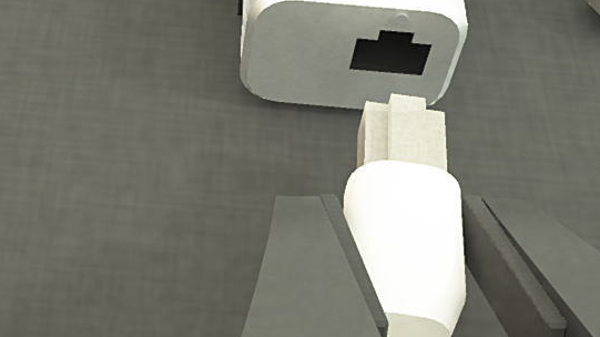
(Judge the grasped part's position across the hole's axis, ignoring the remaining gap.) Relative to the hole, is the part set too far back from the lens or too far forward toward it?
Too far forward toward the lens, 2.1 mm.
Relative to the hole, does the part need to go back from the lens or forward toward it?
Back from the lens, 2.1 mm.
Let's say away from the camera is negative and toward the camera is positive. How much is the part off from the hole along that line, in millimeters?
+2.1 mm
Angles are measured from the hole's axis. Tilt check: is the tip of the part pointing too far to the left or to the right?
right
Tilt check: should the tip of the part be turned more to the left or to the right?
left
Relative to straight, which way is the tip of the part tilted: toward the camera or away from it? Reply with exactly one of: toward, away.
away
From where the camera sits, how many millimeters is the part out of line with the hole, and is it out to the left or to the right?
0.8 mm, to the right
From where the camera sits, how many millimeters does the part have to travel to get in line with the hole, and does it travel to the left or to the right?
0.8 mm, to the left
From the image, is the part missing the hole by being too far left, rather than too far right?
No
